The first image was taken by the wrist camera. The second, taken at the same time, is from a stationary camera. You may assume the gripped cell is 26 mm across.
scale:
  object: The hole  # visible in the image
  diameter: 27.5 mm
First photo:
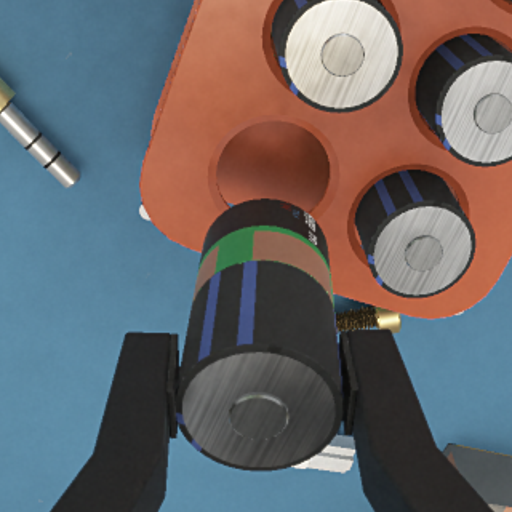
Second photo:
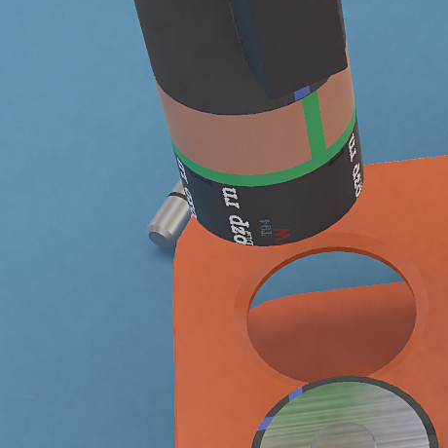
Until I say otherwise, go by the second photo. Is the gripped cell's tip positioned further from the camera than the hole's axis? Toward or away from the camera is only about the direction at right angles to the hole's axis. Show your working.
The second photo: leading end at (275, 182), hole at (330, 307)
The first photo: leading end at (265, 254), hole at (273, 177)
Let g be the gap along the axis, d the offset away from the second photo's camera, and s the offset to the right in the second photo
s ≈ -5.4 mm
In the second photo it looks 19.2 mm out along the axis: 0.6 g + 0.8 d + 0.02 s = 19.2
In the first photo it looks 15.5 mm out along the axis: 0.4 g - 0.41 d - 0.82 s = 15.5
Solving: g = 29.6 mm, d = 1.9 mm
Answer: Yes
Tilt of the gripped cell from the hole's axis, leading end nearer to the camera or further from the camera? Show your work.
Leading end at (275, 182)
10 mm back along its center line: (265, 132)
If it were straight, that would be at (267, 135)
The difference has a component of 3.3 px further from the camera
At about 5.13 px/mm, that's 3.3 / 5.13 = 0.6 mm
Its tail end leans asin(0.6 / 10) = 3° that way, so its leading end points nearer to the camera
Answer: Nearer
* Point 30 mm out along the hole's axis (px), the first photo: (283, 236)
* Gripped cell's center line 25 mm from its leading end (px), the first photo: (262, 322)
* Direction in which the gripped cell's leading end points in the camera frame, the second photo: [0.07, 0.69, 0.72]
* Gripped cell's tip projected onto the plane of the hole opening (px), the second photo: (295, 303)
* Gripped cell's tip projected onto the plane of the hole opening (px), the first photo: (258, 194)
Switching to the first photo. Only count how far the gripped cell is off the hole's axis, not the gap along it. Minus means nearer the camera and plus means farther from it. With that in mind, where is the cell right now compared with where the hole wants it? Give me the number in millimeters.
+4.1 mm
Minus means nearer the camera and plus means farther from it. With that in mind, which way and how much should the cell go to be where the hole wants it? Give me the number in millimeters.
-4.1 mm
